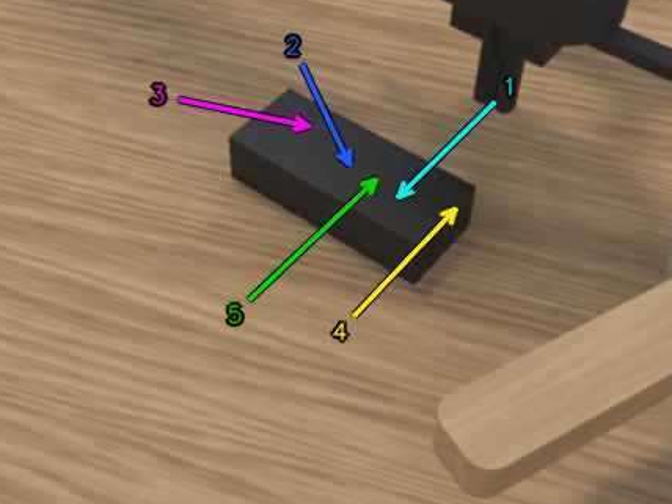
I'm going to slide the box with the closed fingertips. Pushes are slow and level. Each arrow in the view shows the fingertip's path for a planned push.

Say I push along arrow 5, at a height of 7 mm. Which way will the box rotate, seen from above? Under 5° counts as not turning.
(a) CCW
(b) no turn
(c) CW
a
